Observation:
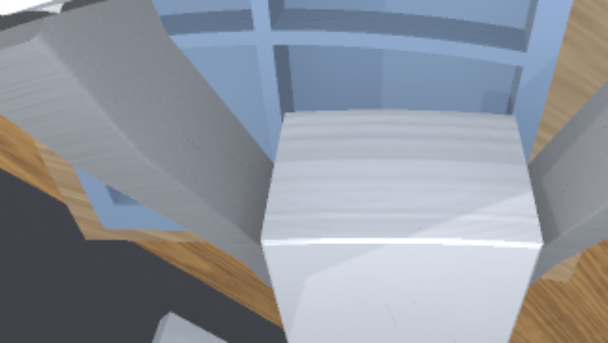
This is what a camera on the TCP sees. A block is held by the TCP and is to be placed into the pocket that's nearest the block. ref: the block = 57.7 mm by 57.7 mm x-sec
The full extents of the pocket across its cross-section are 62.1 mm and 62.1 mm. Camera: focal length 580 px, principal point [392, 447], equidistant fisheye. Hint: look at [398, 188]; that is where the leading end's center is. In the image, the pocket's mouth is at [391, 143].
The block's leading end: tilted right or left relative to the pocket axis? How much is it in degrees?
7° left

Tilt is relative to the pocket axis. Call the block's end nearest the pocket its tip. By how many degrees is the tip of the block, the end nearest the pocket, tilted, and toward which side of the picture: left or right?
7° to the left

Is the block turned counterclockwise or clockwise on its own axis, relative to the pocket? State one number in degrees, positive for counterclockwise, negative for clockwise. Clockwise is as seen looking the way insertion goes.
1

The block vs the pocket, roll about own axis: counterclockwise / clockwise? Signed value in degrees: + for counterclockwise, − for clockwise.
1

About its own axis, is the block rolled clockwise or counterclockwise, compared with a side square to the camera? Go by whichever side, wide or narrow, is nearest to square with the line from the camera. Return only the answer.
clockwise

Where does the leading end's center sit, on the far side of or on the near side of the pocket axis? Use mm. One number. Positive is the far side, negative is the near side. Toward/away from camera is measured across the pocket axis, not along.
10.6

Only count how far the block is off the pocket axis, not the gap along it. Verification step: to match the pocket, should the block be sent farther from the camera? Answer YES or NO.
NO

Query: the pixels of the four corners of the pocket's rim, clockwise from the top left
[272, 44], [523, 66], [484, 229], [293, 209]

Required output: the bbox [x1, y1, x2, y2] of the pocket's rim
[272, 44, 523, 229]

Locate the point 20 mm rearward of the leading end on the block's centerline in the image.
[398, 238]

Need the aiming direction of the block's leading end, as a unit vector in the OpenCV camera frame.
[0.00, -0.93, 0.36]

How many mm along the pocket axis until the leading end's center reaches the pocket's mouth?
7.2 mm

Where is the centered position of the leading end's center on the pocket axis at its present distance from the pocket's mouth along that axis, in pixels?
[388, 158]

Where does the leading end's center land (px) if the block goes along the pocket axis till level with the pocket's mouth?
[400, 172]

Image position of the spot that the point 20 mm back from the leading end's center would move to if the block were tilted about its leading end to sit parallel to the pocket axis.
[389, 237]
